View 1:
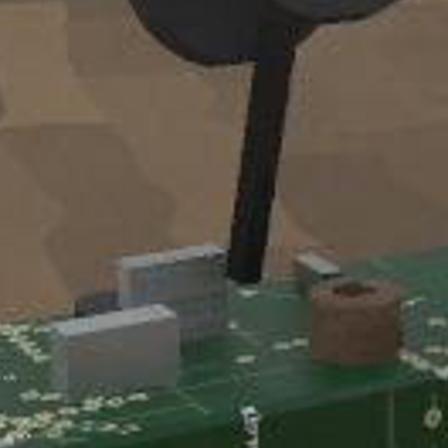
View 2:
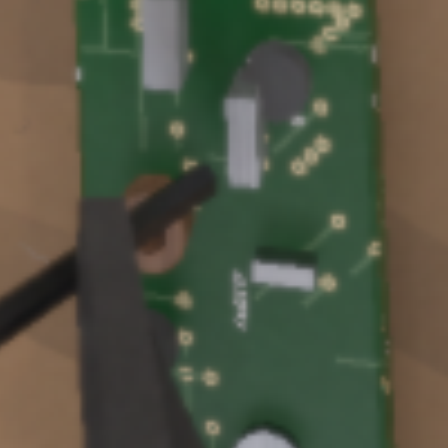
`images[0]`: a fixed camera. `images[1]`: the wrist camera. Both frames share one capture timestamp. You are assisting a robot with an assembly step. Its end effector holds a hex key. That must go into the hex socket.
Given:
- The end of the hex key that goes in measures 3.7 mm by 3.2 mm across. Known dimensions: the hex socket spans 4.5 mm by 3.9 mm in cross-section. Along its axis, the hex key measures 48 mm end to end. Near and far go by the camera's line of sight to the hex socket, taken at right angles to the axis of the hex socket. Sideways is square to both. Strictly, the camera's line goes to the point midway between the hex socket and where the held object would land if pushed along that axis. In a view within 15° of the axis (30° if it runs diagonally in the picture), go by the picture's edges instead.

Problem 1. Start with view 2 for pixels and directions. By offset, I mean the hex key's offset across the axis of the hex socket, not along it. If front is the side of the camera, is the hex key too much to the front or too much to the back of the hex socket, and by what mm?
Too much to the front, 9.7 mm.
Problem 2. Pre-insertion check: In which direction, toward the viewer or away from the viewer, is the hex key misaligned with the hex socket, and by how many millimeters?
Toward the viewer, 9.7 mm
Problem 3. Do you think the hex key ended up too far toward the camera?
Yes
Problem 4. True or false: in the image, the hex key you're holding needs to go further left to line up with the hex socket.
True
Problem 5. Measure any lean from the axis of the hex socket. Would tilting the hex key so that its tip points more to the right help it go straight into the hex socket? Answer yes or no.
no
